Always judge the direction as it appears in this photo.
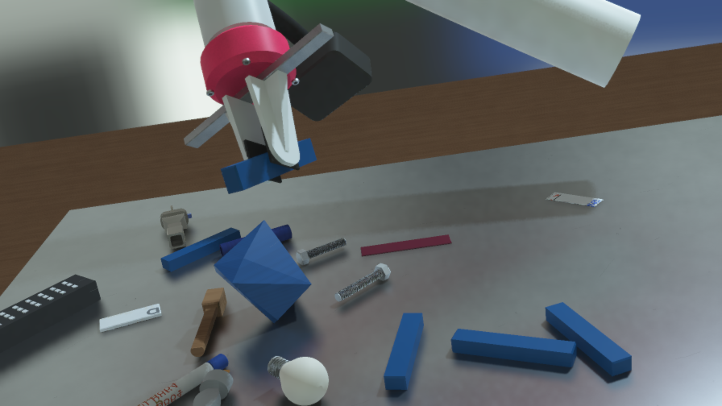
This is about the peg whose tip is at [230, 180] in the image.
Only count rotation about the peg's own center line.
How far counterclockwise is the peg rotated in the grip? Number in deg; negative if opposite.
-18
